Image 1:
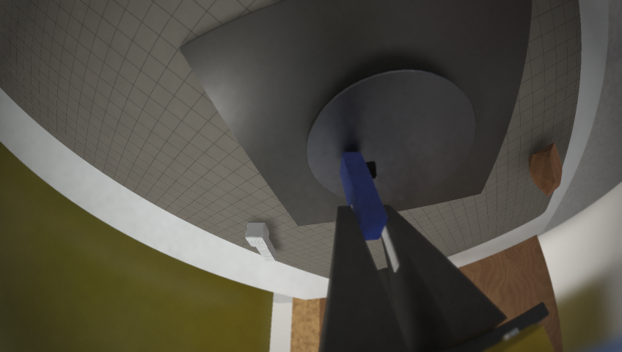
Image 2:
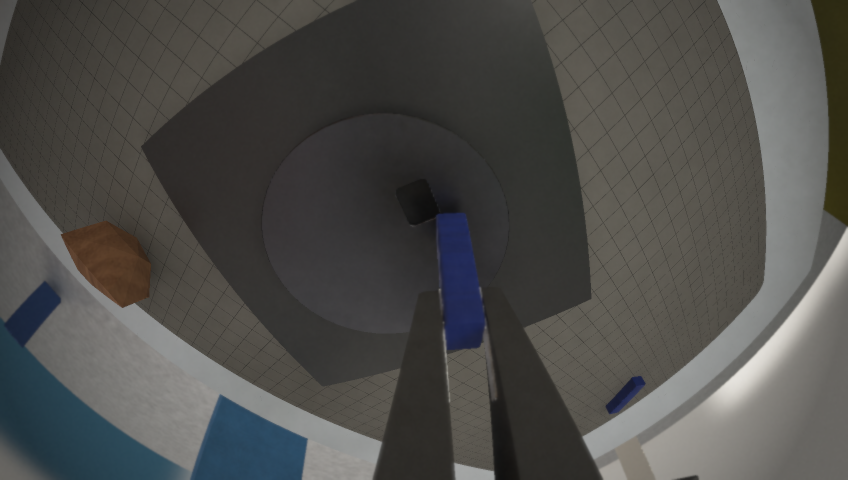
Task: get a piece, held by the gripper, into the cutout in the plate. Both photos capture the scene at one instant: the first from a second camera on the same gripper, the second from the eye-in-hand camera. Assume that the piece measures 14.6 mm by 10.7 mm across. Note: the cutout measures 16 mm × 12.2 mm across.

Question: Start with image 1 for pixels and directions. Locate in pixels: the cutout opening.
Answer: (365, 171)

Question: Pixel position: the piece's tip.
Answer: (350, 163)

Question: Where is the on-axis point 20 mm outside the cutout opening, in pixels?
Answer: (370, 200)

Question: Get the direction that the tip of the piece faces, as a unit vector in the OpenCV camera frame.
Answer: [-0.04, -0.60, 0.80]

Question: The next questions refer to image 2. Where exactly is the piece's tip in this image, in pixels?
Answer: (450, 228)

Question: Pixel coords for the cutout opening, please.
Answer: (418, 203)

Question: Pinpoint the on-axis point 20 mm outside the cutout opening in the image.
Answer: (422, 229)

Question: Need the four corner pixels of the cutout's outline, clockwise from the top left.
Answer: (393, 190), (425, 177), (441, 215), (411, 227)

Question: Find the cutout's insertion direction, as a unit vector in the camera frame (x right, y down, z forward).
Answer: [-0.05, -0.48, 0.88]

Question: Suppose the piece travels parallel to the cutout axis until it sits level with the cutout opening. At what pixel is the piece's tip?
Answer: (449, 225)

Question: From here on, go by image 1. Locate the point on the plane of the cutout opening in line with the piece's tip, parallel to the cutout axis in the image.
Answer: (349, 159)

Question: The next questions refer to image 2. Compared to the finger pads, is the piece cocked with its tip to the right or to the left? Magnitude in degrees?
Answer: 1 degree right

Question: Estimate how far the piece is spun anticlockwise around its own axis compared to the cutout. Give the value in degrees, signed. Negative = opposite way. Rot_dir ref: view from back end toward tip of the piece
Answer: -19

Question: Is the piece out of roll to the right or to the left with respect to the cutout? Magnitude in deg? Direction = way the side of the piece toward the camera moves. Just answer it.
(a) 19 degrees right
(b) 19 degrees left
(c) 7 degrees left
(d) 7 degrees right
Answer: a

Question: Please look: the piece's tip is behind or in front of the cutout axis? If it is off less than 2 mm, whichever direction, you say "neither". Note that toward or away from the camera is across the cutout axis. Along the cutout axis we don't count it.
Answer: Behind

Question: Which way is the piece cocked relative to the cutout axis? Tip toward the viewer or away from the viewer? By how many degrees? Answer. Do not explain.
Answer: 12 degrees toward

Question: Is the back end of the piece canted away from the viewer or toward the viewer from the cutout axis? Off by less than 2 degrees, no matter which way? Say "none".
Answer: Away

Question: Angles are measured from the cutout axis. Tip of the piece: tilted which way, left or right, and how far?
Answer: 6° to the right

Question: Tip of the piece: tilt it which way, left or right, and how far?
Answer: 6° to the left
